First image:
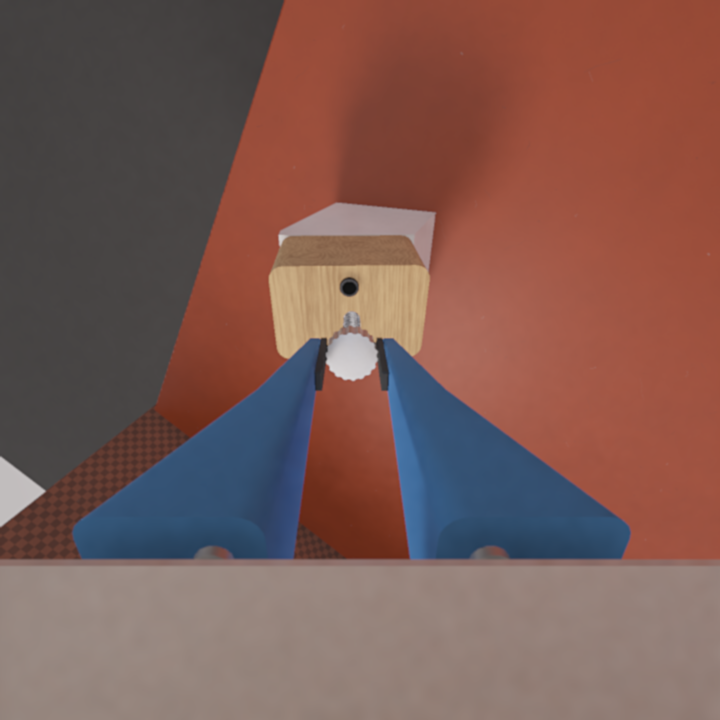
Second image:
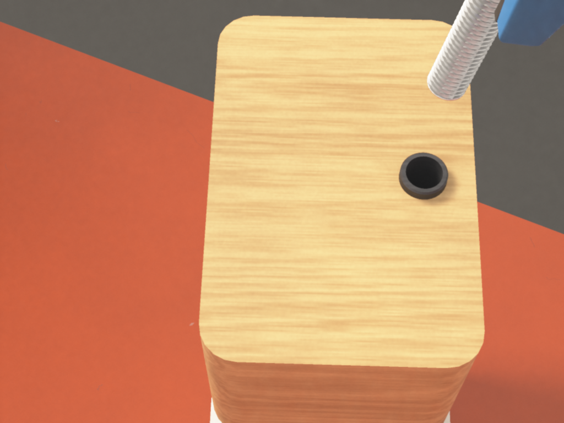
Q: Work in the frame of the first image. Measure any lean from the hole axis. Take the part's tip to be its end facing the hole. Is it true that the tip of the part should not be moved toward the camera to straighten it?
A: No
